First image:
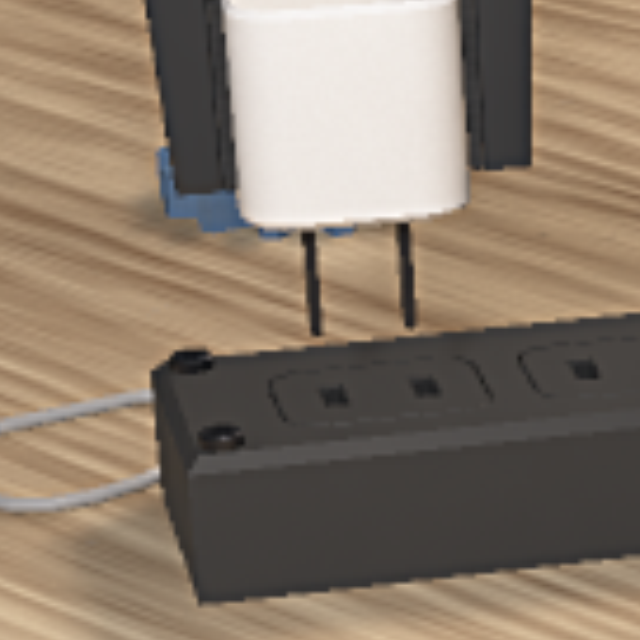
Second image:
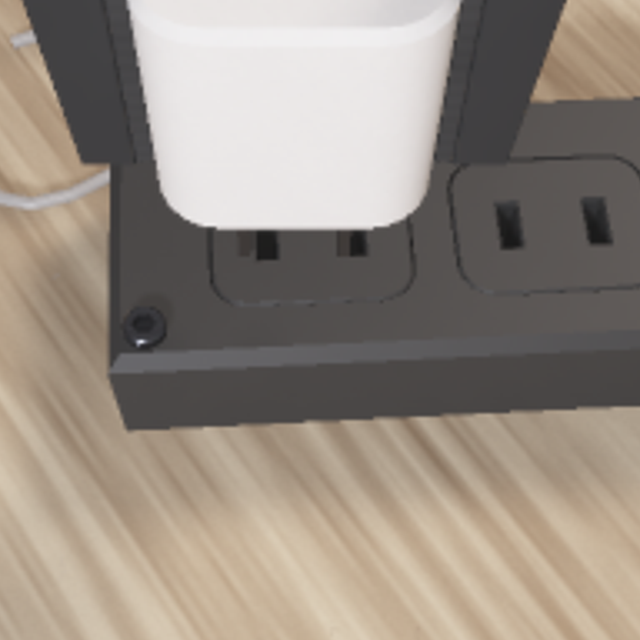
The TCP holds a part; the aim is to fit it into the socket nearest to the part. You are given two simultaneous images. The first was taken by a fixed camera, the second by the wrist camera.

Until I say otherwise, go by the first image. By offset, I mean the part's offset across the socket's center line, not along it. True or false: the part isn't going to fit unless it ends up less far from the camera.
False
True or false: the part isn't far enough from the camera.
True
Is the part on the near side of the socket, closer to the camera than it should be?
Yes
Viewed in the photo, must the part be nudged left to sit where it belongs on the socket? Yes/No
No
